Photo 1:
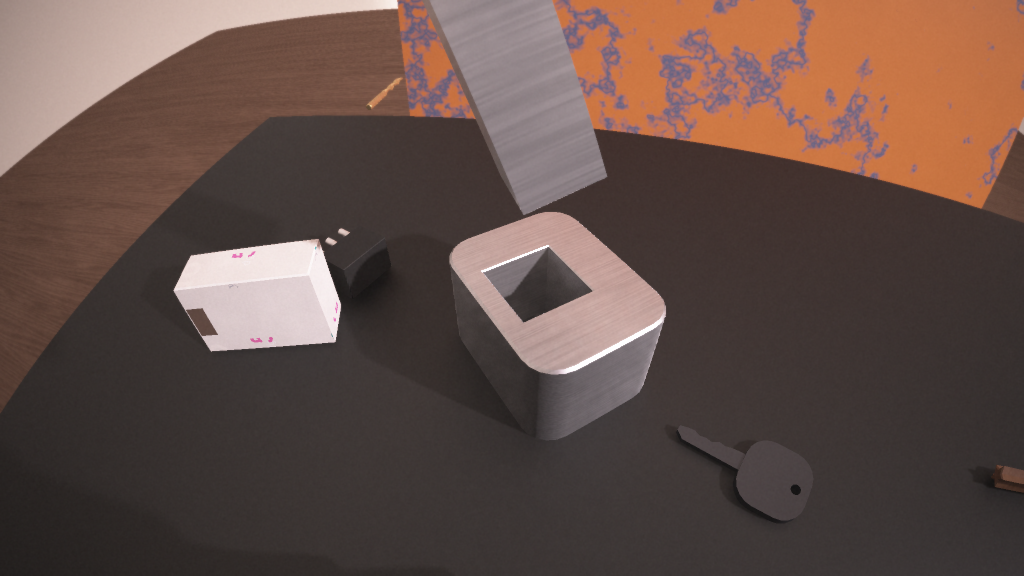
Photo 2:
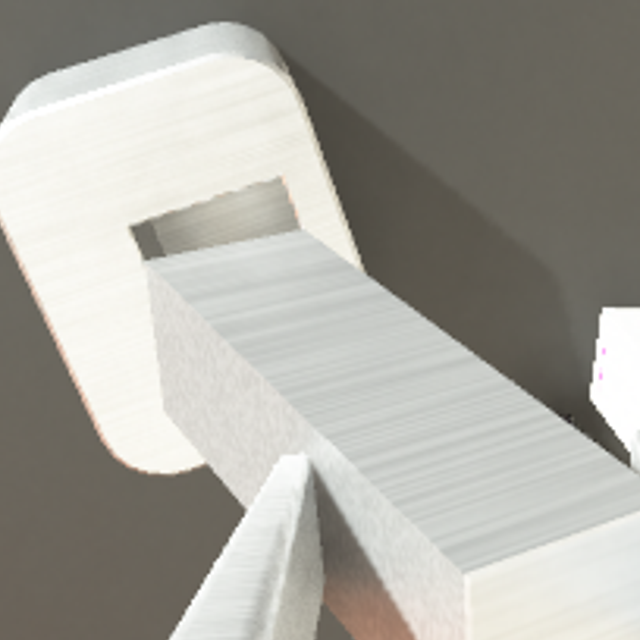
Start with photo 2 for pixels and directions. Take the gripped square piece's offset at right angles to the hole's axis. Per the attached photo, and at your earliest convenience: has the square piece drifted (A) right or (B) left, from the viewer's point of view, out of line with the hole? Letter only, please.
B

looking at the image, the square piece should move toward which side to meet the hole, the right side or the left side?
the right side

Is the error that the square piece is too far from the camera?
No

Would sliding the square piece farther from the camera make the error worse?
No

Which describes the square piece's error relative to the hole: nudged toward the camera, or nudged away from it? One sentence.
It's nudged toward the camera.

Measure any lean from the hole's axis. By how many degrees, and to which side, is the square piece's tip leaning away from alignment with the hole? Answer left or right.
18 degrees, left

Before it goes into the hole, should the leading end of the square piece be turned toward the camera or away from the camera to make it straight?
away

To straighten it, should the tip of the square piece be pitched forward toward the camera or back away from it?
The tip should be pitched back away from the camera.

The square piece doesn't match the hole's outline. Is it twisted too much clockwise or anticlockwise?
clockwise

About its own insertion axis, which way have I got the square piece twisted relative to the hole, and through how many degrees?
Clockwise, through 14 degrees.

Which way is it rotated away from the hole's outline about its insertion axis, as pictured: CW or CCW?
CW
